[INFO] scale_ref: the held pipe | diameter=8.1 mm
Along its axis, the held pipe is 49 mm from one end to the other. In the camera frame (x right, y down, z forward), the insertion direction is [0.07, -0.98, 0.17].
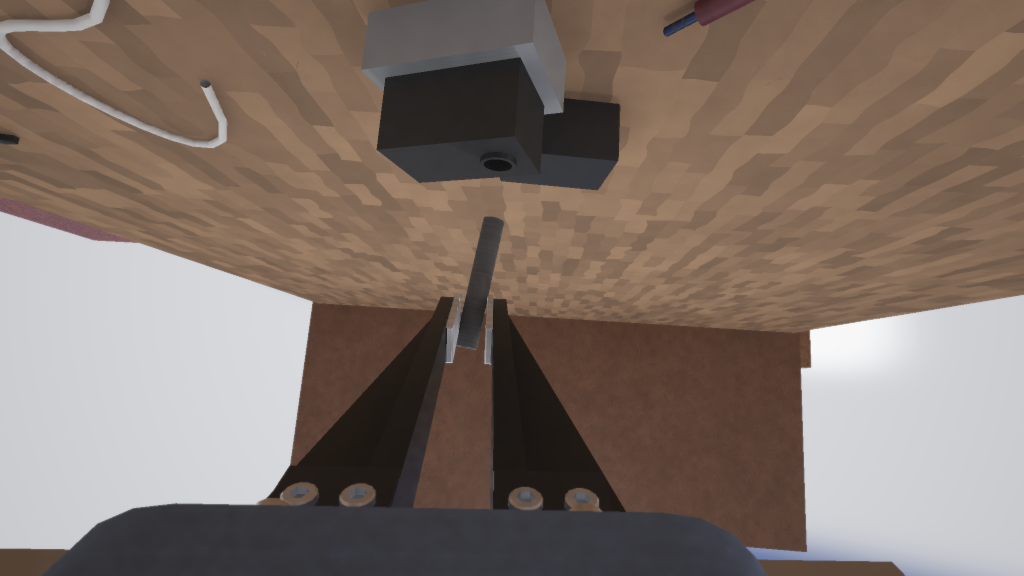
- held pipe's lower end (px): [493, 220]
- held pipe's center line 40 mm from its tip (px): [470, 323]
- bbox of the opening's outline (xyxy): [483, 159, 512, 171]
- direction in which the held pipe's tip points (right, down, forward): [0.20, -0.96, 0.18]
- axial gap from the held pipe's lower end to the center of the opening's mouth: 20.3 mm
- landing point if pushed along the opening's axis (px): [497, 169]
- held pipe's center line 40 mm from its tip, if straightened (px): [485, 325]
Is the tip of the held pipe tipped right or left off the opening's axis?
right
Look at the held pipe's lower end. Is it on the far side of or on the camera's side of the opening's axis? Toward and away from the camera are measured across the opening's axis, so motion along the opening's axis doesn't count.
far side
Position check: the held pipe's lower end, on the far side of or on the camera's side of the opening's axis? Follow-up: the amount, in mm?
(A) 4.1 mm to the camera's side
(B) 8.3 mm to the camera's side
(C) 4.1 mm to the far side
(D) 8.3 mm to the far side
C
